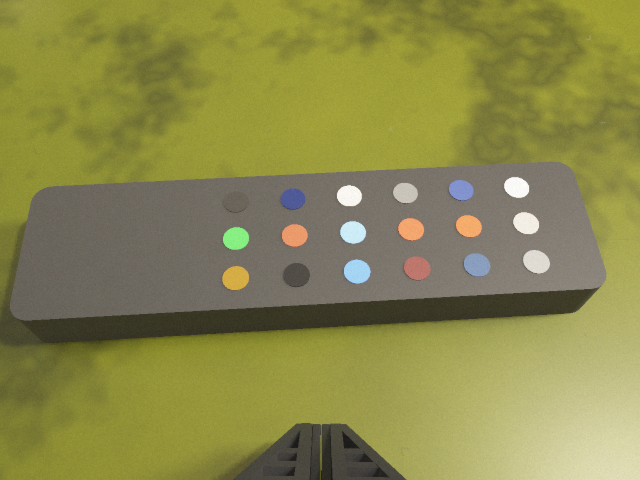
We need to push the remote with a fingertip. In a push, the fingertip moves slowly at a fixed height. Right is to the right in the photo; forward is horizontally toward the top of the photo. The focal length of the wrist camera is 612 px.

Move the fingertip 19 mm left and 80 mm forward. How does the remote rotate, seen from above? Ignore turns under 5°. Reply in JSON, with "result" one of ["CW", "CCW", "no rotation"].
{"result": "CW"}

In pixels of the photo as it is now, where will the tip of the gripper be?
(257, 174)

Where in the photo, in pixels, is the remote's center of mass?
(309, 249)

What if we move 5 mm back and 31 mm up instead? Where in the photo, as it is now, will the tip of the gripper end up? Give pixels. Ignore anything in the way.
(321, 447)
